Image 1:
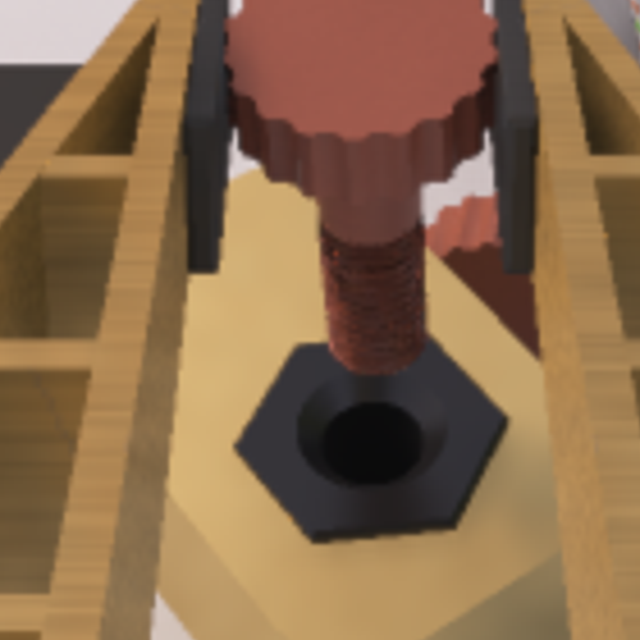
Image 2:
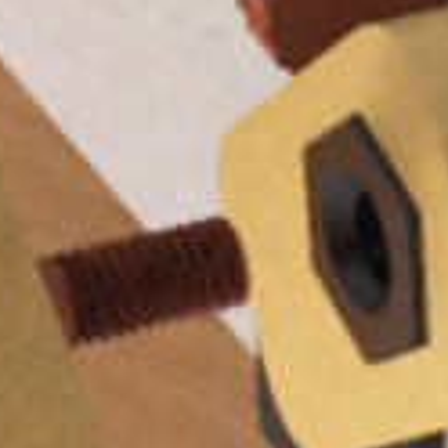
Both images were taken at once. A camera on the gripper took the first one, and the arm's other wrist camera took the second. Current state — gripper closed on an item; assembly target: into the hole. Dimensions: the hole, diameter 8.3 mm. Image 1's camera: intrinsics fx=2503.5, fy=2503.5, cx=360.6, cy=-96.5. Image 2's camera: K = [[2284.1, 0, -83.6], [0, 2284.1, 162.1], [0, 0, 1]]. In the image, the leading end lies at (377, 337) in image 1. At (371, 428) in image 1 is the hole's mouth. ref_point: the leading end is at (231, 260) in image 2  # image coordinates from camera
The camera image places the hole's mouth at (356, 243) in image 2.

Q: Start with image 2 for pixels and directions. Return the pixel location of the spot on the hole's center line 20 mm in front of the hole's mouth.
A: (125, 298)
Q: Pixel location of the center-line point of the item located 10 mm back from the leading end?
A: (114, 288)
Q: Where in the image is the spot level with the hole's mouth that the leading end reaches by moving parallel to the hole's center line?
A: (353, 231)
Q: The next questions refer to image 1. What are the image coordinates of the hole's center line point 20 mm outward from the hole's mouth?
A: (360, 261)
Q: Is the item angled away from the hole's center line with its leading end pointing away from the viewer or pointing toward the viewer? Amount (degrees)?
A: 0 deg
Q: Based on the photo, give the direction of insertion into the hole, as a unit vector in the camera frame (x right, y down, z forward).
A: [0.04, 0.76, 0.65]
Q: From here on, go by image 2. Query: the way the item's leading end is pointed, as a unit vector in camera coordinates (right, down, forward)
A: [0.95, -0.21, 0.23]
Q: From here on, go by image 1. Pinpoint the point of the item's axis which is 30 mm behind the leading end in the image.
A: (360, 58)
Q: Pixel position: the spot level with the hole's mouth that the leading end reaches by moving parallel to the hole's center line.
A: (383, 424)
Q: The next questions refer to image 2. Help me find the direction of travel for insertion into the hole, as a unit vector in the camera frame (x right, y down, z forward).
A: [0.95, -0.21, 0.23]
